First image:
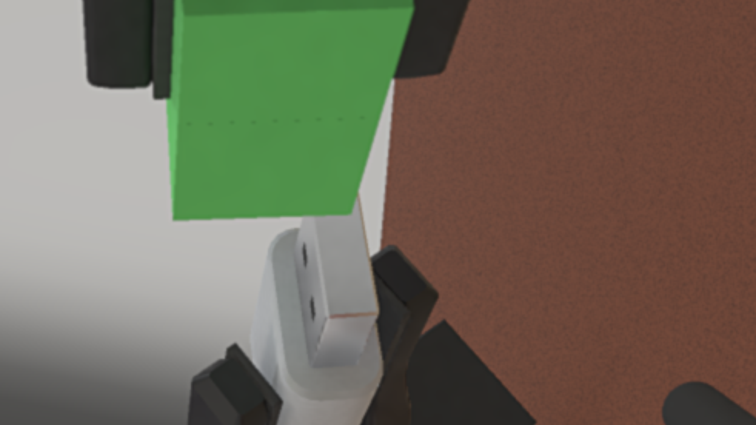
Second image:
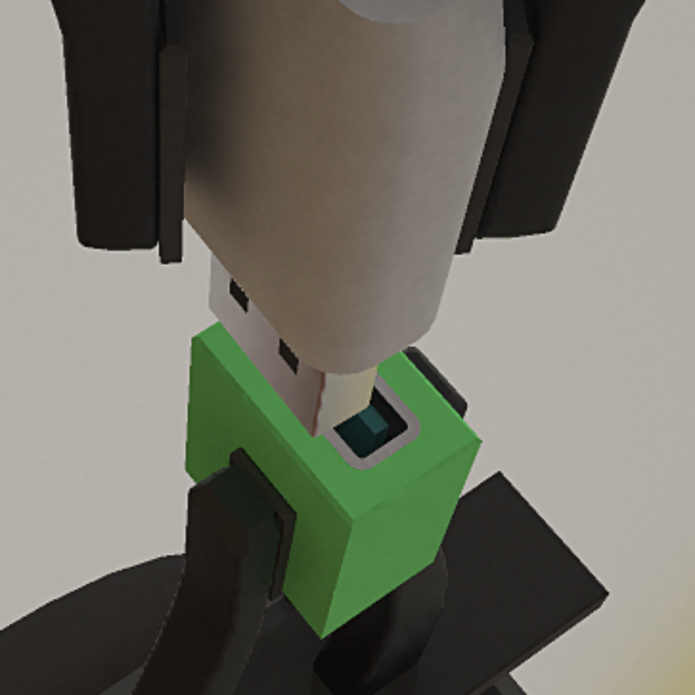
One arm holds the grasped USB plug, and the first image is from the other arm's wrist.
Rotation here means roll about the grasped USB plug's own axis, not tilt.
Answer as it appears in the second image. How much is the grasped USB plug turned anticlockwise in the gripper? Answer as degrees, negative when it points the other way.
31
